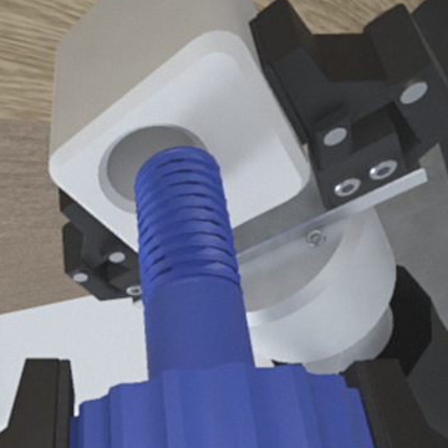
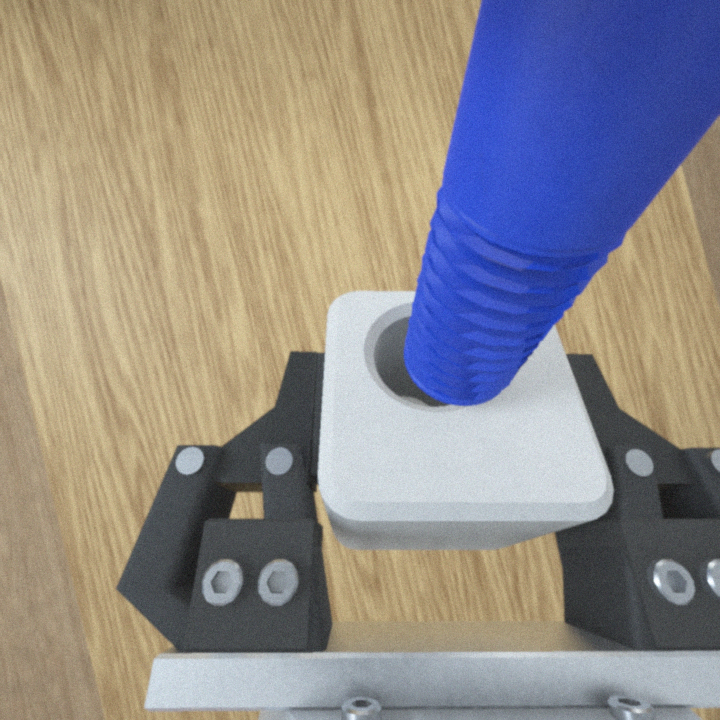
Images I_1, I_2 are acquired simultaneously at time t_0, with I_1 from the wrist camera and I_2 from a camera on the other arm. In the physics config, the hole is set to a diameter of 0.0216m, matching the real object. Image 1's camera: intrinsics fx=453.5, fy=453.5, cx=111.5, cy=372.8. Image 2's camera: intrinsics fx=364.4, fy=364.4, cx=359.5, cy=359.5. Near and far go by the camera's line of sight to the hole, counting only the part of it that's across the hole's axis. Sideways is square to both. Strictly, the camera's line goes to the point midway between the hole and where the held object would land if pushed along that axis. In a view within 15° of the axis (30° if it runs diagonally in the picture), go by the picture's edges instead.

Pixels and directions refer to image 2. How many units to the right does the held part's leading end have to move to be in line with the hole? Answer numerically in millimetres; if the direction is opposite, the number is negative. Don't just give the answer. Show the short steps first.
Tip at (456, 359), hole at (430, 351)
Gap along the axis ≈ 2.2 mm
Pushed straight in, it lands at (453, 365)
Its miss has a component of 26.6 px to the right
Scale that way ≈ 5.38 px/mm
Offset = 26.6 / 5.38 = 4.9 mm
Final answer: -4.9
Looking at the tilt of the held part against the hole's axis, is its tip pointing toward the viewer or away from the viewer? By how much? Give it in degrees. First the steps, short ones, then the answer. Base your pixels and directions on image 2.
Tip at (456, 359)
30 mm back along its center line: (521, 219)
If it were straight, that would be at (519, 215)
The difference has a component of 3.1 px toward the viewer
At about 5.28 px/mm, that's 3.1 / 5.28 = 0.6 mm
Its rear end leans asin(0.6 / 30) = 1° that way, so its tip points away from the viewer
Final answer: 1 degree away
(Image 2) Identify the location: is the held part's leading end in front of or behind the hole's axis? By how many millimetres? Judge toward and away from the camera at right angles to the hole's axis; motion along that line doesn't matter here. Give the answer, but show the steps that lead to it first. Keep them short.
Image 2: tip at (456, 359), hole at (430, 351)
Image 1: tip at (176, 181), hole at (153, 174)
Let g be the gap along the axis, d the offset away from image 2's camera, and s the offset to the right in image 2
s ≈ 4.9 mm
In image 2 it looks 0.0 mm out along the axis: 0.59 g + 0.81 d - 0.05 s = 0.0
In image 1 it looks 1.9 mm out along the axis: 0.66 g - 0.74 d - 0.1 s = 1.9
Solving: g = 2.2 mm, d = -1.3 mm
Final answer: 1.3 mm in front
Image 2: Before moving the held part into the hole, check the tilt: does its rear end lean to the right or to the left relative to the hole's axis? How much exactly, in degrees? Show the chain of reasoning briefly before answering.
Tip at (456, 359)
30 mm back along its center line: (521, 219)
If it were straight, that would be at (519, 215)
The difference has a component of 3.0 px to the right
At about 9.21 px/mm, that's 3.0 / 9.21 = 0.3 mm
Its rear end leans asin(0.3 / 30) = 1° that way, so its tip points to the left
Final answer: 1 degree right
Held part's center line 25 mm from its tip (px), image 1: (188, 271)
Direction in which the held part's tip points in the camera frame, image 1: [-0.03, -0.91, 0.41]
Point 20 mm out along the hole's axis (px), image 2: (454, 274)
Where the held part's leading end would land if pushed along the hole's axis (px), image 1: (176, 174)
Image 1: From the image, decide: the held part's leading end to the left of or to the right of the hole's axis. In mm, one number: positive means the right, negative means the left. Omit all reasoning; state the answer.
5.0
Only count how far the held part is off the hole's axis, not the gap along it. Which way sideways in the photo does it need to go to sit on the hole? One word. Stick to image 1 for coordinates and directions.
left
